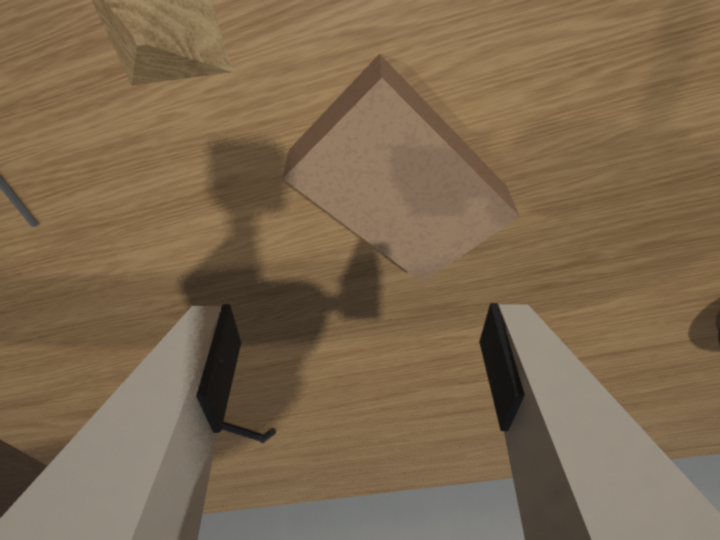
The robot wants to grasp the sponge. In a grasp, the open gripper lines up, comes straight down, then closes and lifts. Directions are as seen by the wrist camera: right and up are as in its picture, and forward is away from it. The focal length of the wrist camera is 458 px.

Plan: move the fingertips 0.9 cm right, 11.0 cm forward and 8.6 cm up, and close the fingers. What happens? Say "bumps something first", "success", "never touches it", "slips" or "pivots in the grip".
bumps something first

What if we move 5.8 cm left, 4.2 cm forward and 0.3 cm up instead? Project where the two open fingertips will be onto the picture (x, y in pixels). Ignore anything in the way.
(103, 299) and (285, 298)

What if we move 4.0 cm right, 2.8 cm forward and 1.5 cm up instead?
(385, 266) and (586, 265)
